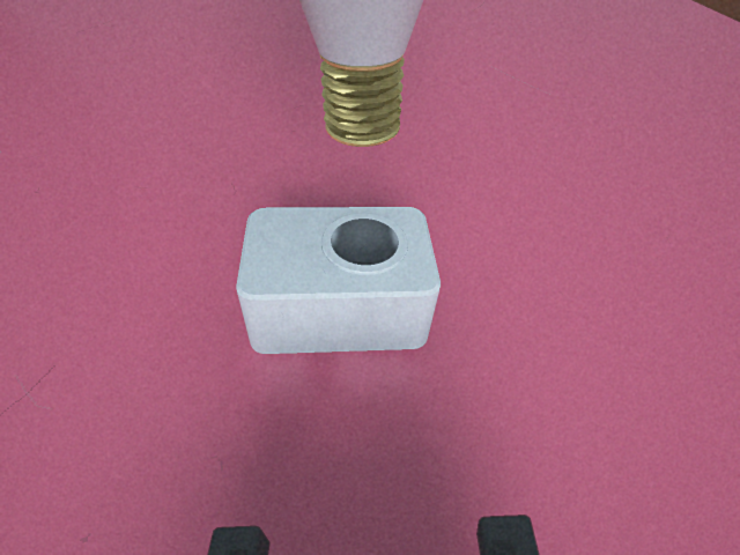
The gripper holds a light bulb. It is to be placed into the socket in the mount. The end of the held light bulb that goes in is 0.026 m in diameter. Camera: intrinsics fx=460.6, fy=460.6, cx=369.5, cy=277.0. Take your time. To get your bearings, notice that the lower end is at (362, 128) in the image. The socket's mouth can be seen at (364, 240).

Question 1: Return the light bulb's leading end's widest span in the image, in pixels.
69 px
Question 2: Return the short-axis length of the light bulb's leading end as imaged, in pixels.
35 px
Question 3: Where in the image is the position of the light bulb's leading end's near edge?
(361, 146)
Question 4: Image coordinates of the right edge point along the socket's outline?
(398, 242)
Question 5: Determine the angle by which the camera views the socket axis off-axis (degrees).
47.0°
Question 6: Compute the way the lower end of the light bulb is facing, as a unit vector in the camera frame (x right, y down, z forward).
[0.00, 0.68, 0.73]
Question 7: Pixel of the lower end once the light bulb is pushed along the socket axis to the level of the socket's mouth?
(358, 228)
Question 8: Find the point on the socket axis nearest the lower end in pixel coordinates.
(370, 140)
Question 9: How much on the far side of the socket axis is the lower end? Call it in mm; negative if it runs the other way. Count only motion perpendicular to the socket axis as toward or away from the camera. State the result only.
+7.2
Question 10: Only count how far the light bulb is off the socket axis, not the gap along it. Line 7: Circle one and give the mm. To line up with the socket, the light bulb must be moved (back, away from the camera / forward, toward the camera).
Forward, toward the camera, 7.2 mm
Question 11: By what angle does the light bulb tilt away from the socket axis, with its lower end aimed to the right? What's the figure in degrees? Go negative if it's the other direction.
+2.6
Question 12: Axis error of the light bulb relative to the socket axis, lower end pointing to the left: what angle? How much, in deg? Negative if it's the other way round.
-2.6
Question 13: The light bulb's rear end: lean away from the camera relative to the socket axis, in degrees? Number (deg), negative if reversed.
+0.8
